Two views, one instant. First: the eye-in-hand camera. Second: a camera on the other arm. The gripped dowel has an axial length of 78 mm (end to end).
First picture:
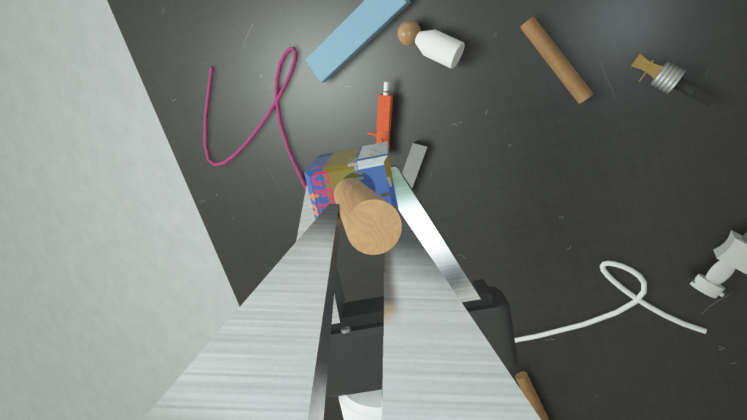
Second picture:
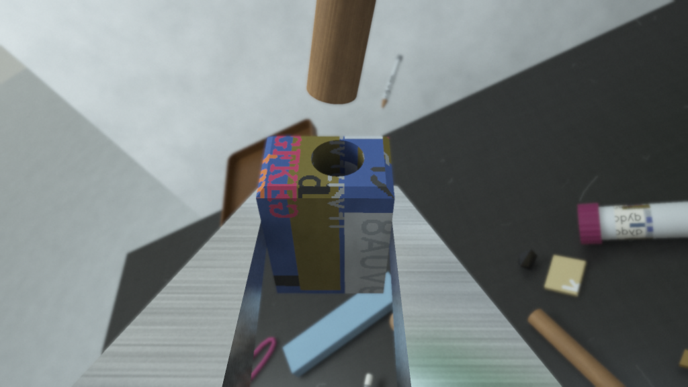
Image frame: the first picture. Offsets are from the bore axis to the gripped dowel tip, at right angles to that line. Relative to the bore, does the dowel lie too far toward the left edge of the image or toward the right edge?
It lies too far toward the left edge.
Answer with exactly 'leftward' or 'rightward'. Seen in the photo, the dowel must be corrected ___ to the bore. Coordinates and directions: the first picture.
rightward
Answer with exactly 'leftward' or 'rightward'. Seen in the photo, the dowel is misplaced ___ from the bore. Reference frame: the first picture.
leftward
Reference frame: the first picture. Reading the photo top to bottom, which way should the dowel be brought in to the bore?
Toward the bottom
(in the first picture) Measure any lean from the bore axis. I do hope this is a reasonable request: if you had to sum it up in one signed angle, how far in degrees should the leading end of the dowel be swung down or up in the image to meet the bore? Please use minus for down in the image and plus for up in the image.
+7.4°
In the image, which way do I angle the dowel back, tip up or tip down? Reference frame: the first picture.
Tip up
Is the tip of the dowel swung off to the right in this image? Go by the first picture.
No.
